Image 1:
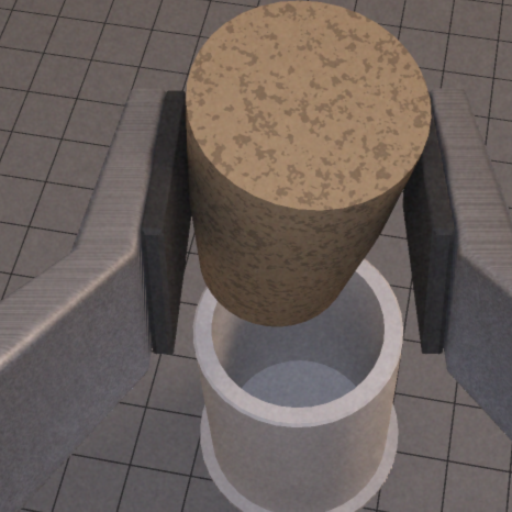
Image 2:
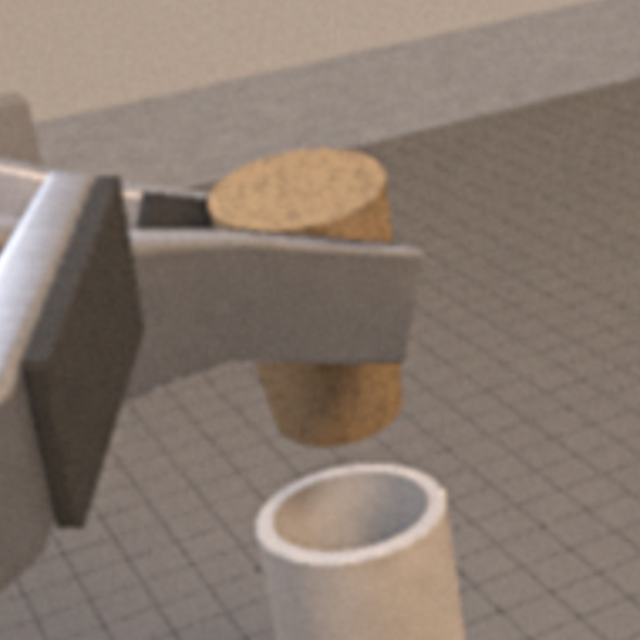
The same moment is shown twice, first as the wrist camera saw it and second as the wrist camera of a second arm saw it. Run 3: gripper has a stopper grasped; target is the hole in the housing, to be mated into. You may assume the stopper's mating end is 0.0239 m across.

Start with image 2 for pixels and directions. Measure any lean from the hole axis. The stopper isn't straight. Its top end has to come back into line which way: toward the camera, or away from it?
away
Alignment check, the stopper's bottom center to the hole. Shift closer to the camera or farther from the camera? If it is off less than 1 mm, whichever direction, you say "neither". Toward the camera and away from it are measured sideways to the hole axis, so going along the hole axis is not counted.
closer
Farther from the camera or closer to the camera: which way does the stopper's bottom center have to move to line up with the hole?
closer
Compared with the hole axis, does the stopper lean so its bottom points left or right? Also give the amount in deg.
right, 1 degree
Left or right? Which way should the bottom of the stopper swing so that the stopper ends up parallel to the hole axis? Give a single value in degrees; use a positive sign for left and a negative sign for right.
1
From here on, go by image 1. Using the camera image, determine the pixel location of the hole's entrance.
(298, 326)
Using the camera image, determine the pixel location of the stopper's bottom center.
(274, 256)
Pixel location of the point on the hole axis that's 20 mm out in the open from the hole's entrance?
(297, 256)
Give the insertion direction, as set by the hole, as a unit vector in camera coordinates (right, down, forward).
[0.00, 0.55, 0.84]
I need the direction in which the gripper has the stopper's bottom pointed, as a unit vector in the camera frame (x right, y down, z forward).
[-0.11, 0.46, 0.88]
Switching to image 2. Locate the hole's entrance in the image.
(350, 509)
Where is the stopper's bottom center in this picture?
(338, 409)
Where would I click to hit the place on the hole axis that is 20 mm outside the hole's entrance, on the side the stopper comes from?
(332, 395)
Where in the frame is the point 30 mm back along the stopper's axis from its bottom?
(307, 240)
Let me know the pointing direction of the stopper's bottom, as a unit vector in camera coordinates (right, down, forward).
[0.11, 0.85, 0.52]
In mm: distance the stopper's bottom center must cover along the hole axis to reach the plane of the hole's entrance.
15.8 mm
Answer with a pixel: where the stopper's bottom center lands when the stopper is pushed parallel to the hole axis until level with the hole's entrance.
(352, 497)
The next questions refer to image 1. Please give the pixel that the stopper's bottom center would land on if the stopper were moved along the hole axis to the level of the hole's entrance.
(276, 310)
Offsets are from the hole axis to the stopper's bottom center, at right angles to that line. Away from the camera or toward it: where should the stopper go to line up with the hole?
Toward it
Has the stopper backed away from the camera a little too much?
Yes
